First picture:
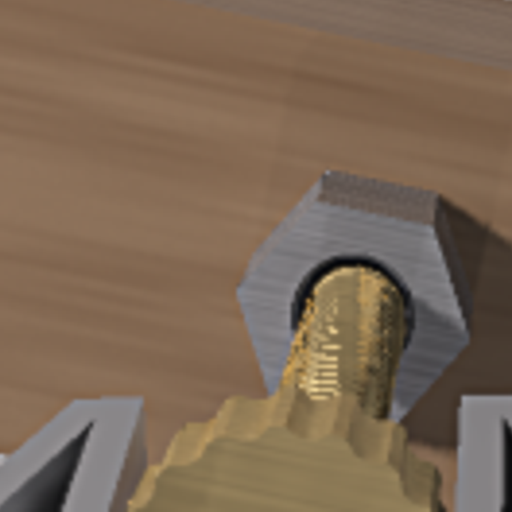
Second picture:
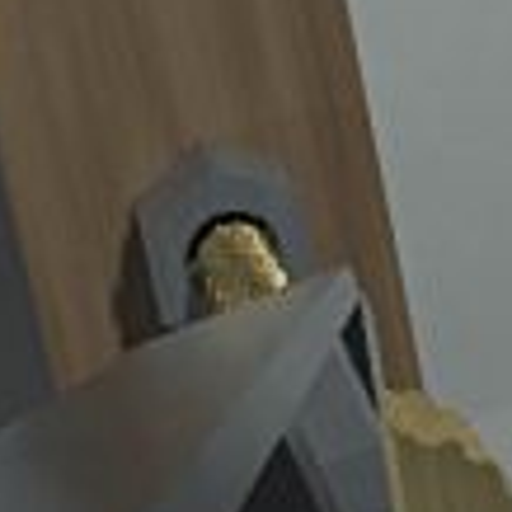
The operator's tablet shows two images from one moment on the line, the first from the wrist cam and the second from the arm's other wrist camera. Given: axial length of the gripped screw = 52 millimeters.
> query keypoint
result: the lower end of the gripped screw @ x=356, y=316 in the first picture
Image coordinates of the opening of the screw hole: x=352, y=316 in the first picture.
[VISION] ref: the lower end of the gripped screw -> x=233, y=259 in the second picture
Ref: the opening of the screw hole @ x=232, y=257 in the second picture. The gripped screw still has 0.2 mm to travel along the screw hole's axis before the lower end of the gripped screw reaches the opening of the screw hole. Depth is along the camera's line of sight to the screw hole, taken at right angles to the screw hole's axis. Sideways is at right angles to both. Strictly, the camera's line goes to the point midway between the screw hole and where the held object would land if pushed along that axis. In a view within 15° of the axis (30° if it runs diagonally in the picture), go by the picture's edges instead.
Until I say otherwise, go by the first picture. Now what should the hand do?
It's lined up and straight, so guide it straight in.
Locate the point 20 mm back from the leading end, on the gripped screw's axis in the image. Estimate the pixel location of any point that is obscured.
x=332, y=404
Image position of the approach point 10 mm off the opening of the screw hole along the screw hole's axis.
x=342, y=357
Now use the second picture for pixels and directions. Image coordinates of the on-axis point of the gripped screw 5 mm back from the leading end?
x=242, y=279
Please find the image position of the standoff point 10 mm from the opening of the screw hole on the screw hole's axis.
x=250, y=297
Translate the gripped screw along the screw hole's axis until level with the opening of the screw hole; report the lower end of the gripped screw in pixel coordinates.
x=233, y=259
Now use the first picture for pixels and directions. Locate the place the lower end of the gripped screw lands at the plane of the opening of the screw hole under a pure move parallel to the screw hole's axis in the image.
x=356, y=316
